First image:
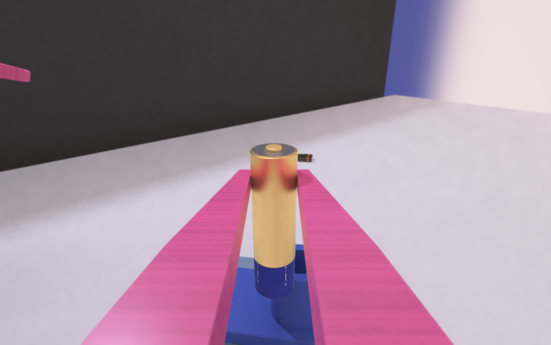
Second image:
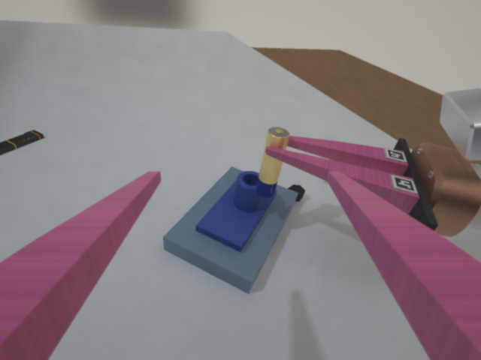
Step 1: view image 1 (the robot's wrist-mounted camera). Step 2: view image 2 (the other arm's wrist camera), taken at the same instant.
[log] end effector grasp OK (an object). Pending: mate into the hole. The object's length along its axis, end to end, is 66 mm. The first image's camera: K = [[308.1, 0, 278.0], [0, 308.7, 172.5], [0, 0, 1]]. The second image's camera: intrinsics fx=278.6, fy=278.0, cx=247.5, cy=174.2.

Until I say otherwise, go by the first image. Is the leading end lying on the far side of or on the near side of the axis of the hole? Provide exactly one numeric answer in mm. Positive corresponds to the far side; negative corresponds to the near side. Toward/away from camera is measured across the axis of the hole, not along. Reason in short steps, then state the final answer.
The first image: leading end at x=274, y=284, hole at x=299, y=261
The second image: leading end at x=265, y=191, hole at x=251, y=179
Let g be the gap along the axis, d the offset away from the first image's camera, and s the offset to the right in the first image
s ≈ -12.1 mm
In the first image it looks -10.8 mm out along the axis: 0.78 g + 0.62 d + 0.03 s = -10.8
In the second image it looks 14.8 mm across the axis (right is positive): -0.98 d + 0.19 s = 14.8
Solving: g = 0.5 mm, d = -17.4 mm
So: -17.4
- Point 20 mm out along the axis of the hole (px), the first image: x=300, y=227
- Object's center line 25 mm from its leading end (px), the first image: x=274, y=238
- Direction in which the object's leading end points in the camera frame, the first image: [0.00, 0.92, 0.38]
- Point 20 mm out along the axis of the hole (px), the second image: x=254, y=163
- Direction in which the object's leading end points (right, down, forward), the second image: [-0.14, 0.79, 0.60]
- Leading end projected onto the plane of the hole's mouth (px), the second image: x=265, y=192
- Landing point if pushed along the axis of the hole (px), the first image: x=274, y=285
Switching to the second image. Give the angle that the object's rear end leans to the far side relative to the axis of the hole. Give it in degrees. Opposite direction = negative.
0
